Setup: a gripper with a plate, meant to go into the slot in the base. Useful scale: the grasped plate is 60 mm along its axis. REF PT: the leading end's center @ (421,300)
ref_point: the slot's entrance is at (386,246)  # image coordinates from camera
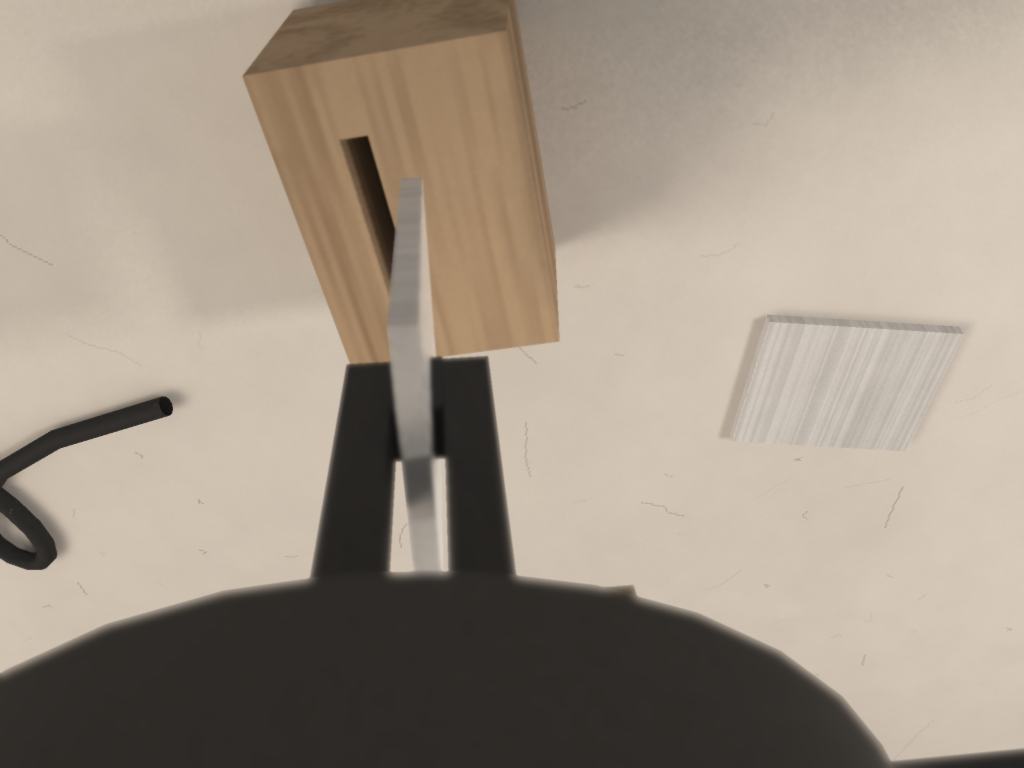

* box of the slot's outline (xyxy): [340, 135, 426, 338]
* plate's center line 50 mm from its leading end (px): (419,443)
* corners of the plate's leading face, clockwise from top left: (400,178), (422,177), (439,404), (421,405)
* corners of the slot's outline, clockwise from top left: (340,140), (367,135), (426,335), (402,338)
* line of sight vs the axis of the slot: 31 deg
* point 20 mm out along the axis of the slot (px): (374,294)
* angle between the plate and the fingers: 0 deg
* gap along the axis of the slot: 26.7 mm
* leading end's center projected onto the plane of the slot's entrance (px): (433,234)
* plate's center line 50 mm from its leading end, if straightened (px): (389,481)
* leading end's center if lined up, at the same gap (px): (369,312)
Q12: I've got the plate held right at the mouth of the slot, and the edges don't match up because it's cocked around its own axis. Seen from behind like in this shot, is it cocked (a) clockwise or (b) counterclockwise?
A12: a
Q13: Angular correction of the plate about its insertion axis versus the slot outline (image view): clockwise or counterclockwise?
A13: counterclockwise
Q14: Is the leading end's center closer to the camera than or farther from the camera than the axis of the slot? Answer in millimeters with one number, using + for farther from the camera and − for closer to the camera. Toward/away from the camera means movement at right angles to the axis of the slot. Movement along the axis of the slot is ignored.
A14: -5.9
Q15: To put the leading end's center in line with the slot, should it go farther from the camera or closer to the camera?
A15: farther
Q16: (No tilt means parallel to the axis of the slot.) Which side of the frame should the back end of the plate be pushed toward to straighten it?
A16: Left
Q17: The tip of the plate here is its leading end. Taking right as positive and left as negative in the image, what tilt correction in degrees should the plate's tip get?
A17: 3°
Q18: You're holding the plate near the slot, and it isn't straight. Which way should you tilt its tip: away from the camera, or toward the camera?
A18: toward
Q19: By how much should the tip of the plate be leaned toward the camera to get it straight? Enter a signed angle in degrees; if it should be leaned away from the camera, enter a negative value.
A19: 10°
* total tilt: 10 deg
